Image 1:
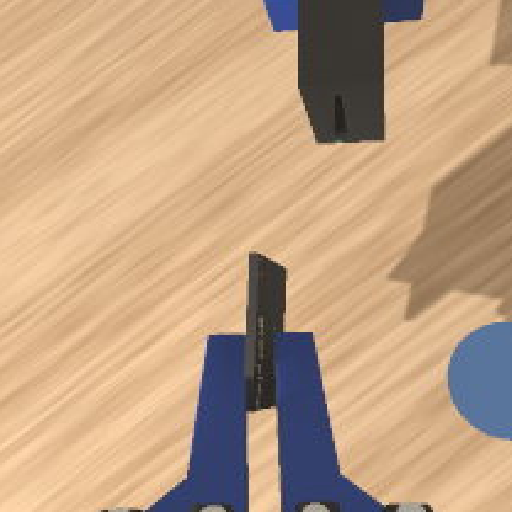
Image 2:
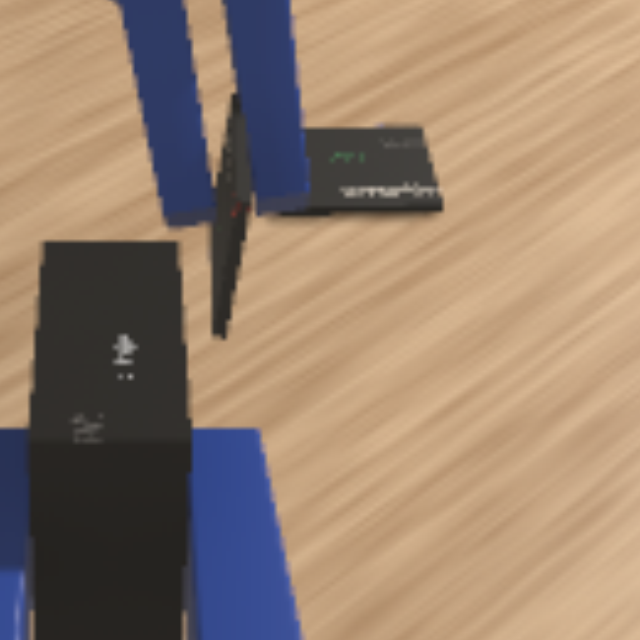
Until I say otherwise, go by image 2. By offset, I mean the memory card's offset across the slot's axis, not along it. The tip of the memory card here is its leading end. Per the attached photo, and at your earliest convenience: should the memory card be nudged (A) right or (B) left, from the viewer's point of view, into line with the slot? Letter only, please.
B
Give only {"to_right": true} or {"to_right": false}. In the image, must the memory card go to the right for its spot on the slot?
{"to_right": false}
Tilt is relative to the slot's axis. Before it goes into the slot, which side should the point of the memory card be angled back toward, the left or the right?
It should be angled back toward the right.
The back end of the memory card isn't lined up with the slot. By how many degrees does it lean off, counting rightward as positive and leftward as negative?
+2°
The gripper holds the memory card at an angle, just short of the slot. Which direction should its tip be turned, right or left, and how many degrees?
Right, 2 degrees
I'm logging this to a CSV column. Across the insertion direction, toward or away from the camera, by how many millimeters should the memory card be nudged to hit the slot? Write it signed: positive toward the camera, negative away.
7.4
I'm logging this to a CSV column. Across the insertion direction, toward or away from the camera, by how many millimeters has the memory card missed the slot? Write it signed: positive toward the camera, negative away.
-7.4
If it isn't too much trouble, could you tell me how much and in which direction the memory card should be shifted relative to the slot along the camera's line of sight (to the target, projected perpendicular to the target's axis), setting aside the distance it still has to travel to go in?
7.4 mm toward the camera
